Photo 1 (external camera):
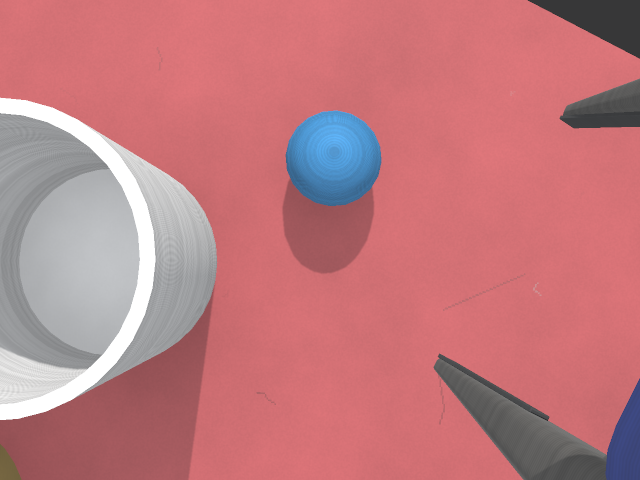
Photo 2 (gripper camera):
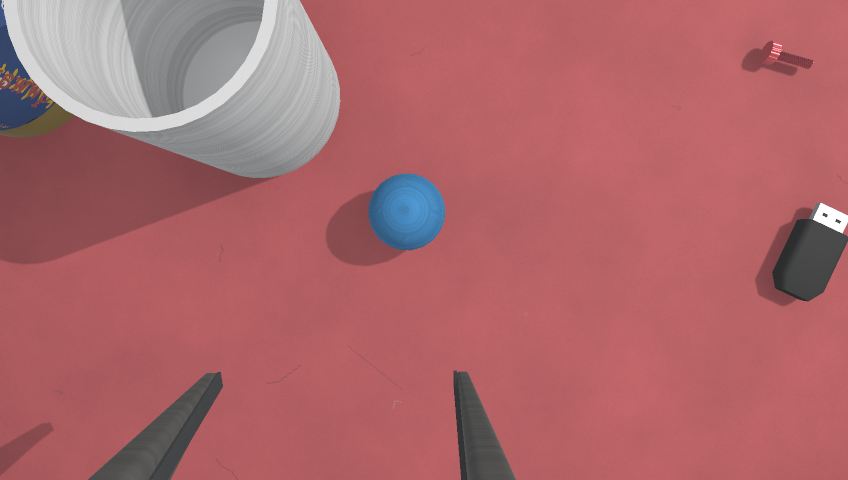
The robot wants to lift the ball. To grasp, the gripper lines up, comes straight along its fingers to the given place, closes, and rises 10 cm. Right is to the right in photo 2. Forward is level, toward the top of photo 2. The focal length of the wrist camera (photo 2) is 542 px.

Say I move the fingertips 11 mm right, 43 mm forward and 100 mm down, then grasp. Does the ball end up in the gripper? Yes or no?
Yes

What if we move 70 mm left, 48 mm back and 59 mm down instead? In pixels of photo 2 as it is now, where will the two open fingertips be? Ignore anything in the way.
[81, 477] and [237, 476]

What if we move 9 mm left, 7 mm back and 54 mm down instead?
[256, 359] and [417, 358]
